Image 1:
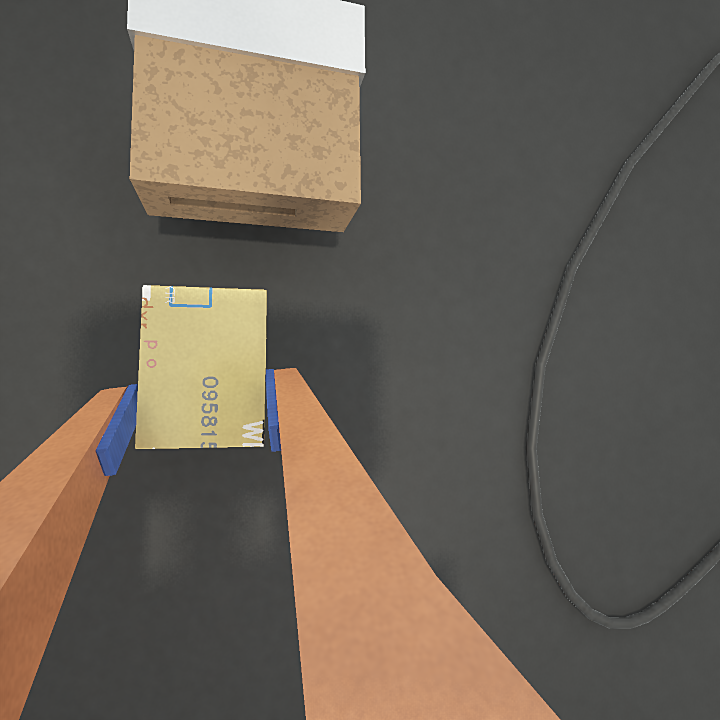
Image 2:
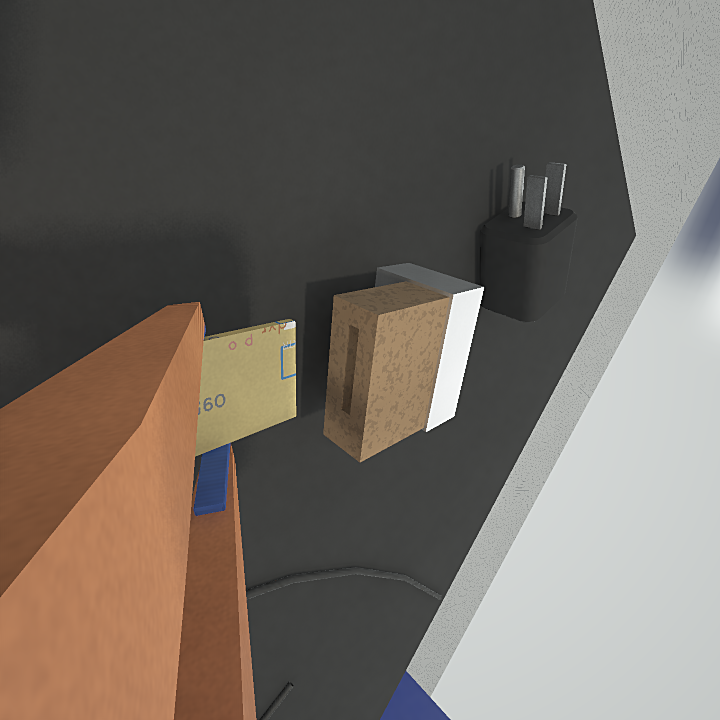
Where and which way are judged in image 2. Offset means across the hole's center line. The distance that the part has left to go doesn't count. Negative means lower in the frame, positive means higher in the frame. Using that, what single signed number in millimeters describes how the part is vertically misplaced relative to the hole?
+4.9 mm
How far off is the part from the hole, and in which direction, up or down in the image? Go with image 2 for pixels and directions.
4.9 mm up
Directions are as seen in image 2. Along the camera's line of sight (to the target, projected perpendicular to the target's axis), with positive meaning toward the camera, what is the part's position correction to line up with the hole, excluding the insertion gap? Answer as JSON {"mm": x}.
{"mm": -2.3}
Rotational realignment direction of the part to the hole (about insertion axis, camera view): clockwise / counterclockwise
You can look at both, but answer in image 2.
clockwise
